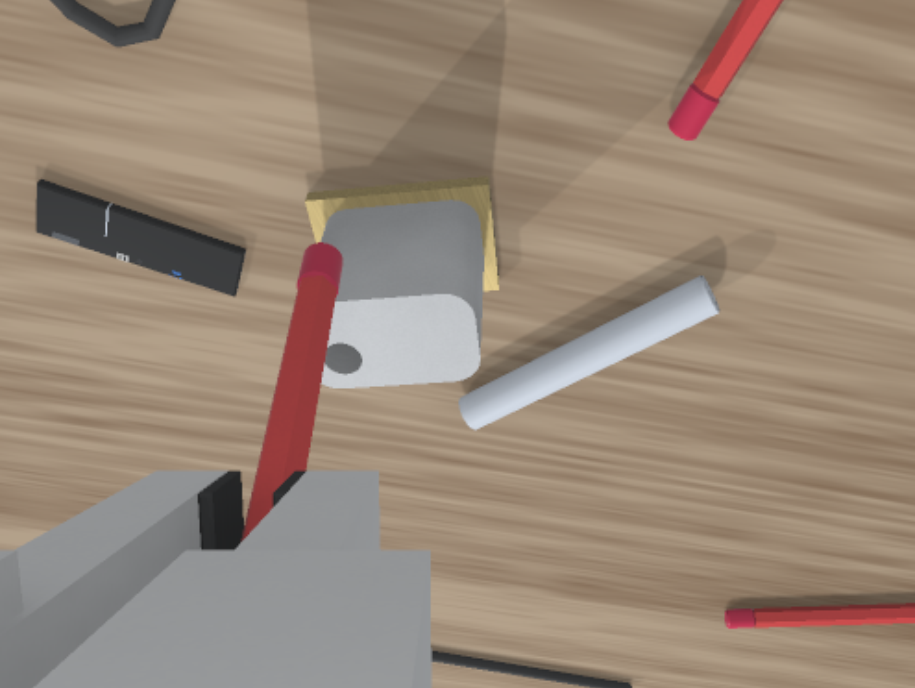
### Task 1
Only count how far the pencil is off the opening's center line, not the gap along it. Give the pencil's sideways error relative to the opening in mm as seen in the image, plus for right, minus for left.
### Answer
-11 mm
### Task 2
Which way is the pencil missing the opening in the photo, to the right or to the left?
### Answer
It's missing it to the left.
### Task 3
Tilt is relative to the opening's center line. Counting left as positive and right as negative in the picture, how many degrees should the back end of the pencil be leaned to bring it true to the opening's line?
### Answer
3°
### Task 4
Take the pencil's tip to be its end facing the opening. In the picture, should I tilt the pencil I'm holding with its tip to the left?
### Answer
No
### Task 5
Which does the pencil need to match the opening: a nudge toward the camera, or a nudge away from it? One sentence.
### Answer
It needs a nudge away from the camera.
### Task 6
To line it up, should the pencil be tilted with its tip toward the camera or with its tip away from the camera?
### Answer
Tilt it 3° with its tip away from the camera.
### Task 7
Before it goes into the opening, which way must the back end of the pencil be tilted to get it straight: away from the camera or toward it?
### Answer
The back end must be tilted 3° toward the camera.
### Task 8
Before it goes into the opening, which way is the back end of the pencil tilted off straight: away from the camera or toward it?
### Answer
The back end is tilted 3° away from the camera.
